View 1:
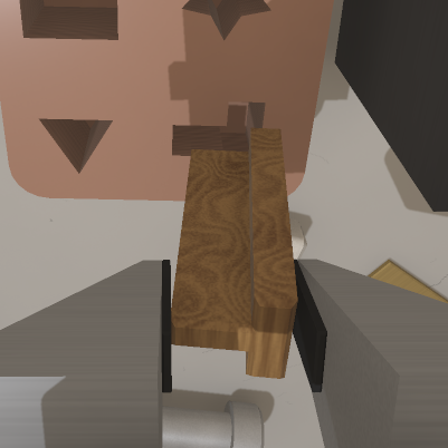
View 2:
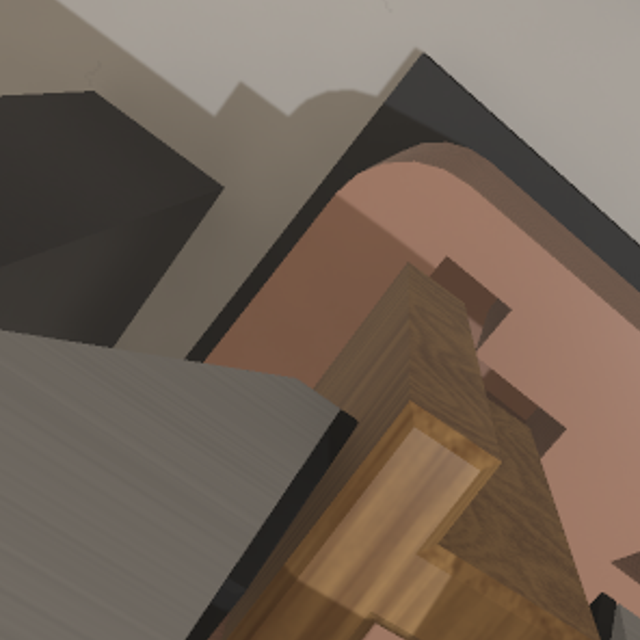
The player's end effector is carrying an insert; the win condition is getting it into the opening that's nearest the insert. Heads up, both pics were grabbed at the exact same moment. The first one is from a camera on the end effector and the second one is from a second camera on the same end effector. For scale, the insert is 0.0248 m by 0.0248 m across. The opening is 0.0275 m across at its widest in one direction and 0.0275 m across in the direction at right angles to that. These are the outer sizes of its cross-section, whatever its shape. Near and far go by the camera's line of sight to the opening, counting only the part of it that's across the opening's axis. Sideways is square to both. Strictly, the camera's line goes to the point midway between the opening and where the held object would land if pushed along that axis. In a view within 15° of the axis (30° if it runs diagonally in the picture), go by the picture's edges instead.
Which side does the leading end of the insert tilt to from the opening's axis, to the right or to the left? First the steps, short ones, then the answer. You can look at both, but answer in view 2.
Leading end at (432, 395)
50 mm back along its center line: (444, 547)
If it were straight, that would be at (370, 547)
The difference has a component of 70.0 px to the right
At about 11.56 px/mm, that's 70.0 / 11.56 = 6.1 mm
Its rear end leans asin(6.1 / 50) = 7° that way, so its leading end points to the left
=> Left

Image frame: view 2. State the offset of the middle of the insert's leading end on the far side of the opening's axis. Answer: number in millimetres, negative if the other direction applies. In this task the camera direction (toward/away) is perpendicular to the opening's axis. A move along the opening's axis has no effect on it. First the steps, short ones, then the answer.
View 2: leading end at (432, 395), opening at (465, 396)
View 1: leading end at (233, 160), opening at (216, 141)
Let g be the gap along the axis, d the offset away from view 2's camera, and s the offset to the right in view 2
s ≈ -4.0 mm
In view 2 it looks 1.2 mm out along the axis: 0.28 g + 0.96 d + 0.04 s = 1.2
In view 1 it looks 6.2 mm out along the axis: 0.5 g - 0.86 d + 0.13 s = 6.2
Solving: g = 10.6 mm, d = -1.7 mm
=> -1.7
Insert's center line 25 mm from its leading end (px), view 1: (232, 215)
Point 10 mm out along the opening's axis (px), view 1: (218, 158)
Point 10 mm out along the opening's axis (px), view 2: (459, 416)
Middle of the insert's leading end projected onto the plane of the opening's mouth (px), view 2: (441, 375)
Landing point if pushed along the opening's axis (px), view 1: (230, 142)

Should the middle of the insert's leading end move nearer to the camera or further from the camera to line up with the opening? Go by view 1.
Nearer

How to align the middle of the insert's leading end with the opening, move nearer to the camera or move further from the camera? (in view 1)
Nearer
